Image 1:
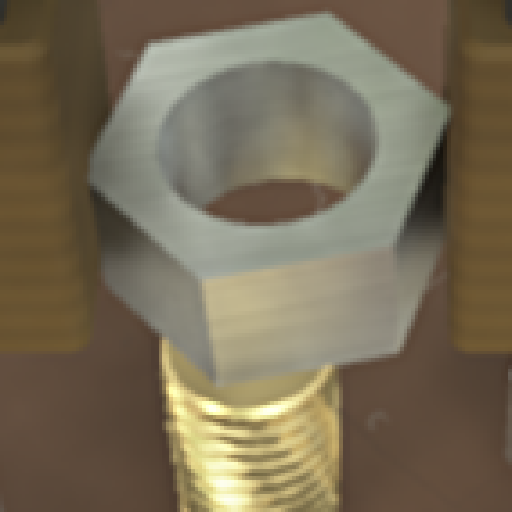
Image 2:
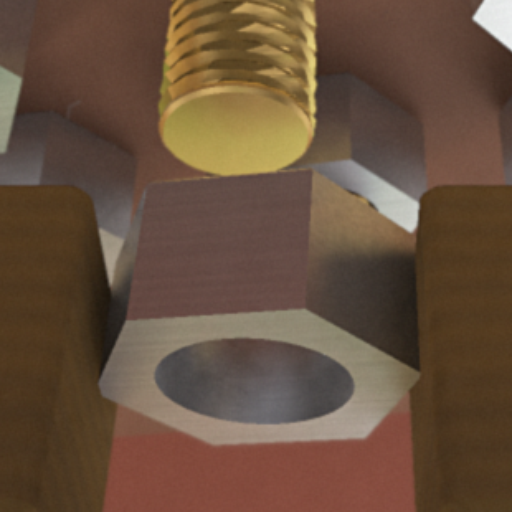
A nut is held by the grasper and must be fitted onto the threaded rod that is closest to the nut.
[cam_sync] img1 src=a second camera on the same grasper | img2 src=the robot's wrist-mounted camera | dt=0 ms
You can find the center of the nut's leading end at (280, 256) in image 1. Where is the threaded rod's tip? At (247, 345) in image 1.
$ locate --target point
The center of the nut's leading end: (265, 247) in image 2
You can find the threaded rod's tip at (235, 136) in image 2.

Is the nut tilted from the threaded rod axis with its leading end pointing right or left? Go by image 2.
Right
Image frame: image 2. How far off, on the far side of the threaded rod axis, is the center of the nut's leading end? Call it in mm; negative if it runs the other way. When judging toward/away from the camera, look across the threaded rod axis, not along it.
0.1
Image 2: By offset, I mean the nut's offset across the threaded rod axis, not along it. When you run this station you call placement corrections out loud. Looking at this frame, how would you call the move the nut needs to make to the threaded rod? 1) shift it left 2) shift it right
1
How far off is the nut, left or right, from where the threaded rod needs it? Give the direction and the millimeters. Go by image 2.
2.1 mm right
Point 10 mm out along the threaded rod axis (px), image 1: (238, 223)
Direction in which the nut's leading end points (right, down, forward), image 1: [0.04, 0.51, 0.86]
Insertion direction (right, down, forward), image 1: [0.00, 0.51, 0.86]
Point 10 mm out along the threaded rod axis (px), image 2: (227, 278)
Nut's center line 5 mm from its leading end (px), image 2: (259, 324)
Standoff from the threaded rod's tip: 7.8 mm
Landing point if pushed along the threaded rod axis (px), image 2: (269, 138)
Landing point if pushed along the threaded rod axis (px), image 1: (285, 348)
